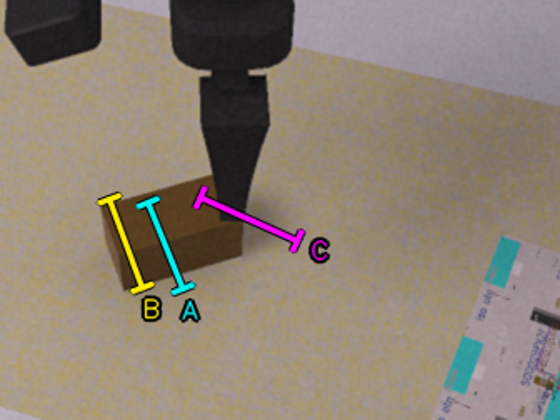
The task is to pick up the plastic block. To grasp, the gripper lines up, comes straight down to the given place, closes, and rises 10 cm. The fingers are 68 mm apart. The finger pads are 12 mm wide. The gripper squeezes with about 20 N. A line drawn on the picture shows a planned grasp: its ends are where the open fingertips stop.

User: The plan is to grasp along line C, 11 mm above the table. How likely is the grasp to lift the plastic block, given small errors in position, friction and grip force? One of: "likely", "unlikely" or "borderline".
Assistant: unlikely
